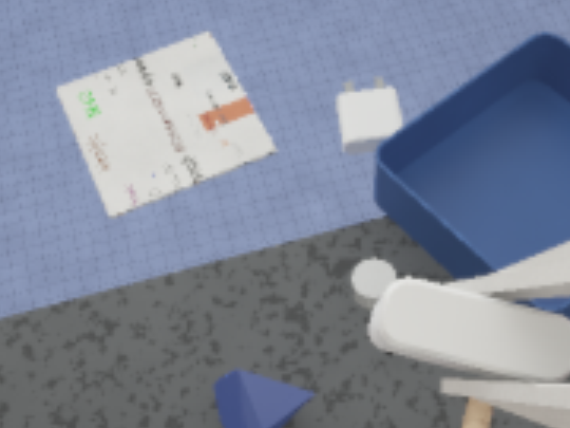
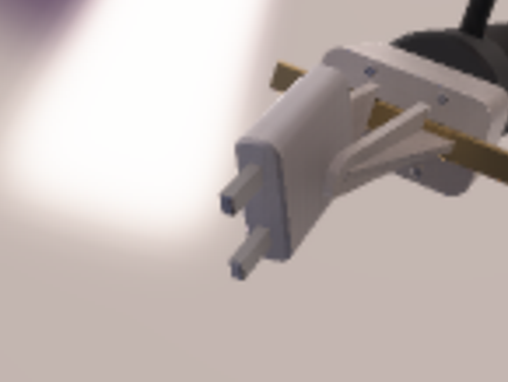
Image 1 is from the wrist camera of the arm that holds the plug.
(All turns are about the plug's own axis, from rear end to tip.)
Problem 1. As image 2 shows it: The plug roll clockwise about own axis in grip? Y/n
no

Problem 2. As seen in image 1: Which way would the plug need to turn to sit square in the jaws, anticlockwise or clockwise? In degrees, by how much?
12° anticlockwise

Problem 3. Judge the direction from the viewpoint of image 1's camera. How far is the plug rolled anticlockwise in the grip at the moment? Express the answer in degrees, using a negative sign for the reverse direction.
-12

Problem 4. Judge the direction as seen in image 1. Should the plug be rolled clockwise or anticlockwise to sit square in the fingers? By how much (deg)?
12° anticlockwise
